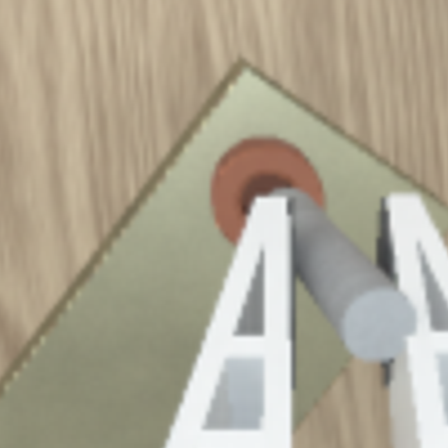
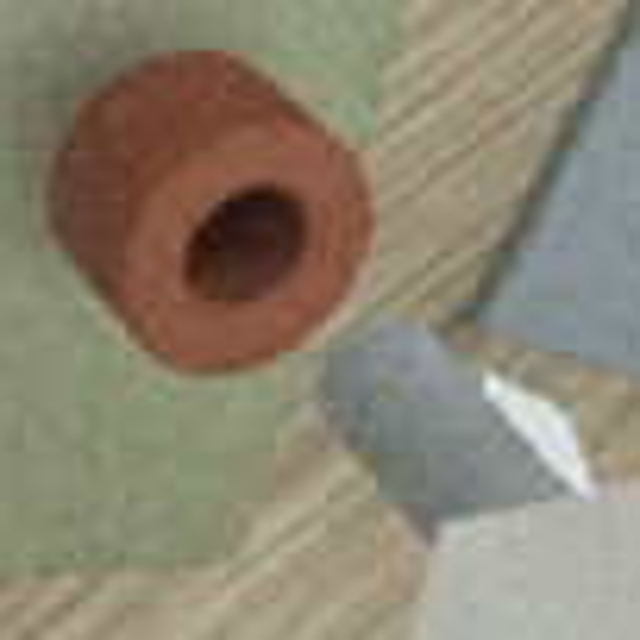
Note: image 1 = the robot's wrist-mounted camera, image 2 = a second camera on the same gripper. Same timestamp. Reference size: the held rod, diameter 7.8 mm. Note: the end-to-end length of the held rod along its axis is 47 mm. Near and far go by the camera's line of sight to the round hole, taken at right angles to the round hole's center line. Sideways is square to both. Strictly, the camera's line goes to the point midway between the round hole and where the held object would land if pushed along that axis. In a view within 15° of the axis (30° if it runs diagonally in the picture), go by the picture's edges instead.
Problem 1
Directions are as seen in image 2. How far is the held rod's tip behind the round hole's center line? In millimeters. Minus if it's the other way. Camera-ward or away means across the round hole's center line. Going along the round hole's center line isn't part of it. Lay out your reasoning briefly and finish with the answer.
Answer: Image 2: tip at [373, 370], round hole at [253, 254]
Image 1: tip at [287, 214], round hole at [268, 202]
Let g be the gap along the axis, d the offset away from image 2's camera, and s the offset downward in image 2
s ≈ -0.2 mm
In image 2 it looks 9.5 mm out along the axis: 0.66 g + 0.75 d = 9.5
In image 1 it looks 2.0 mm across the axis (right is positive): 1.0 d - 0.01 s = 2.0
Solving: g = 12.1 mm, d = 2.0 mm
=> 2.0
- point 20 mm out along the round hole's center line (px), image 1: [279, 232]
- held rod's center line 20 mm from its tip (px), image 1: [319, 252]
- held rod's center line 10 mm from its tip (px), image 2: [467, 479]
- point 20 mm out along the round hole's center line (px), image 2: [426, 426]
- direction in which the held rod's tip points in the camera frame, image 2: [-0.54, -0.43, 0.72]
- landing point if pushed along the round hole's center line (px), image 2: [273, 270]
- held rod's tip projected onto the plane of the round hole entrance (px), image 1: [280, 196]
